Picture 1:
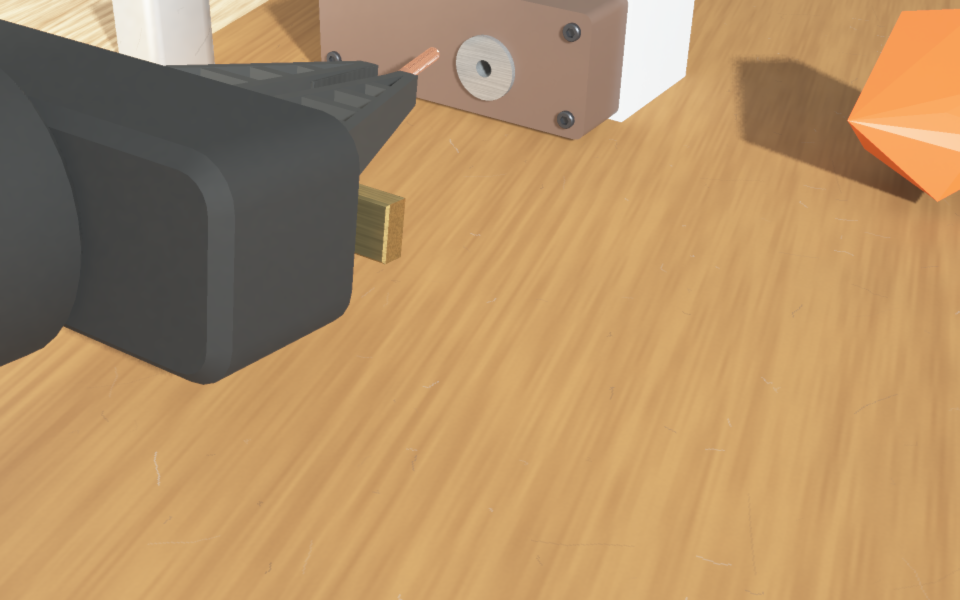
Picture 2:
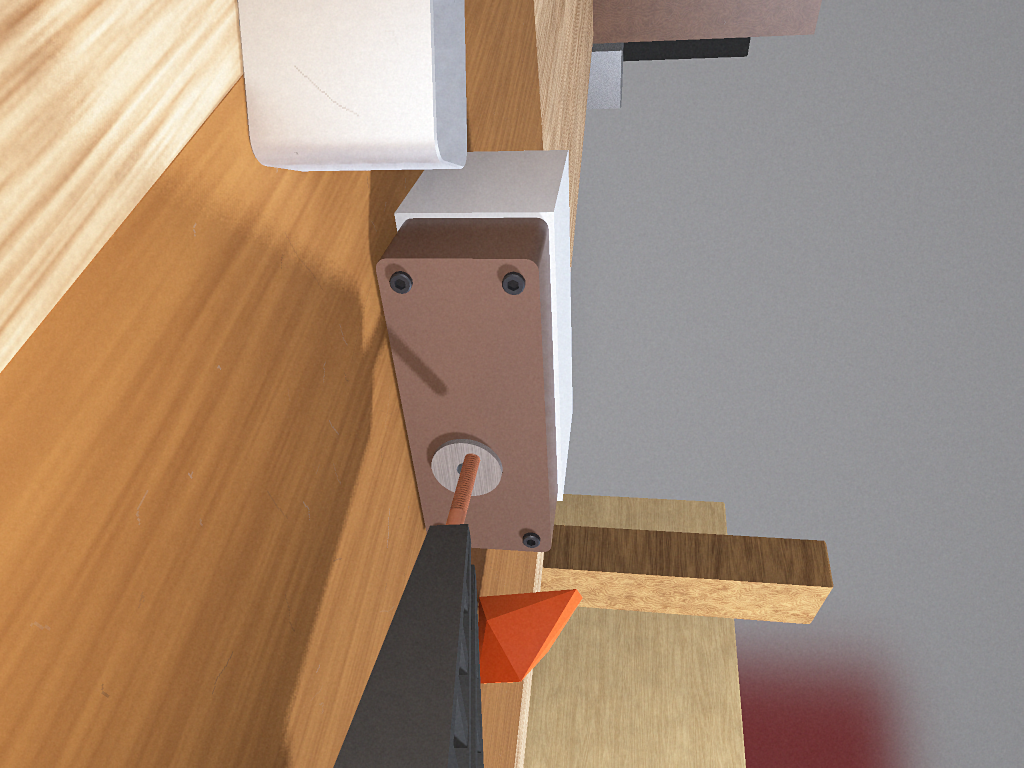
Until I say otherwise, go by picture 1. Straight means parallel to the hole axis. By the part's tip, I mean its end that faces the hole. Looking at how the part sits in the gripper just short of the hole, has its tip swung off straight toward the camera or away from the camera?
Its tip has swung 5° away from the camera.
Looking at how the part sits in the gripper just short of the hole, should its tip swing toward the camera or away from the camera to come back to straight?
Its tip should swing 5° toward the camera.
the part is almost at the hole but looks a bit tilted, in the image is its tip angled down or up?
its tip is angled up.
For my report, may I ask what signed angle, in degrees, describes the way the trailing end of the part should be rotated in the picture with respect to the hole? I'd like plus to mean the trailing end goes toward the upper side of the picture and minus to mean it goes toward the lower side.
+5°
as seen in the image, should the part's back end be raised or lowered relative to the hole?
it should be raised.
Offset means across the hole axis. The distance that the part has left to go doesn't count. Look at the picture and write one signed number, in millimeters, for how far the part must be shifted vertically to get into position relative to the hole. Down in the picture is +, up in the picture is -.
+10 mm
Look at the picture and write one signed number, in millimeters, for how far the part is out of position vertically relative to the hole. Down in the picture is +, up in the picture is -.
-10 mm
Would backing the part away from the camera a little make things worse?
Yes
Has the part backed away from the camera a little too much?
Yes
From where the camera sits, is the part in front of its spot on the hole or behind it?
behind
